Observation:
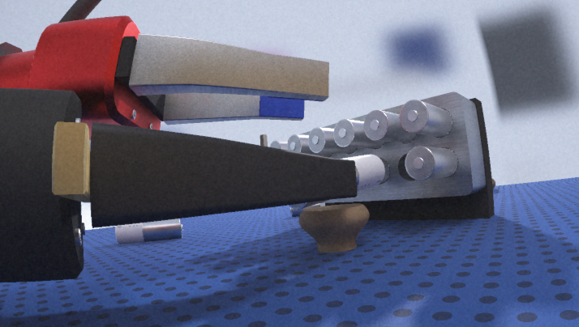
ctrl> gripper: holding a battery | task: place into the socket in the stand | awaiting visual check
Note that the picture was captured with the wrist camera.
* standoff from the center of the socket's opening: 45.4 mm
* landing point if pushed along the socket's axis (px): (405, 168)
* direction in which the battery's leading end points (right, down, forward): [0.63, -0.14, 0.76]
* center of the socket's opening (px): (409, 167)

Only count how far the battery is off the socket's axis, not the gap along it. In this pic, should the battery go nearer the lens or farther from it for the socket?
Nearer

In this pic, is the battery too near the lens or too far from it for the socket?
Too far

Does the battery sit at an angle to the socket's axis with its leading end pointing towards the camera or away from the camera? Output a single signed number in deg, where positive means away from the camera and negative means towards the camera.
4

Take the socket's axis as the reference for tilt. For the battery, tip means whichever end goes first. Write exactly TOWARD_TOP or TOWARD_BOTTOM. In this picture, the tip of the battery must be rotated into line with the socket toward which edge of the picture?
TOWARD_BOTTOM

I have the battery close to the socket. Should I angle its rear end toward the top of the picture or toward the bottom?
Top
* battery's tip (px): (371, 170)
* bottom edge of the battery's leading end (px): (373, 185)
